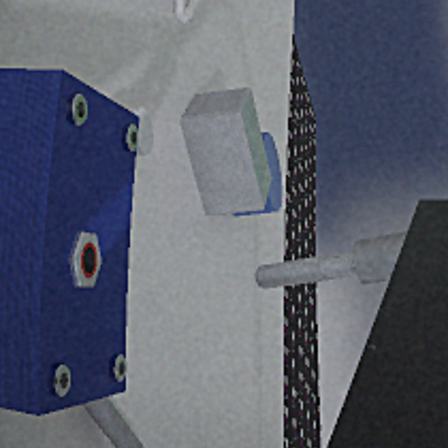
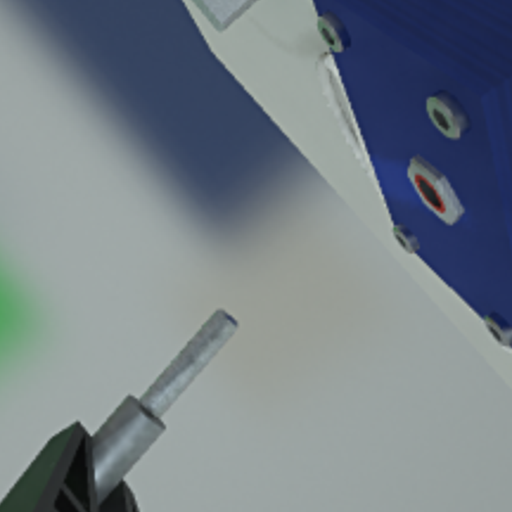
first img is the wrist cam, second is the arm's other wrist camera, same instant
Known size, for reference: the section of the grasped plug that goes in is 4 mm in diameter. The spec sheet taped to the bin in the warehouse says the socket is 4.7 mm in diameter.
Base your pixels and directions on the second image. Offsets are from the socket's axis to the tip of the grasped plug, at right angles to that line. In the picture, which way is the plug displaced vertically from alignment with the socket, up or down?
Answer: Up
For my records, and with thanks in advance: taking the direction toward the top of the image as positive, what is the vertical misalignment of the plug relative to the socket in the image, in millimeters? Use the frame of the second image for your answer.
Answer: +0.8 mm
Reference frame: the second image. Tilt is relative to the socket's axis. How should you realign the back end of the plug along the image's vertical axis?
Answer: Tilt it up
